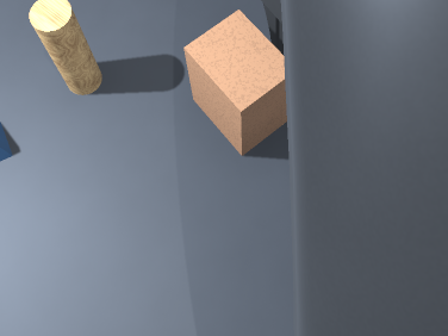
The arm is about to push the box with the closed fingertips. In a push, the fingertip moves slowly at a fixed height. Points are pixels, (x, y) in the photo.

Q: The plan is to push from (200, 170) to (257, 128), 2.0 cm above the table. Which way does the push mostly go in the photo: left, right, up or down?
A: right

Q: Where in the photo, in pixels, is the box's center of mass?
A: (240, 85)

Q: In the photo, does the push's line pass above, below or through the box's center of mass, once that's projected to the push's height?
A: Below it

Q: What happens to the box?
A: It slides, and turns counterclockwise by about 30° (seen from above).
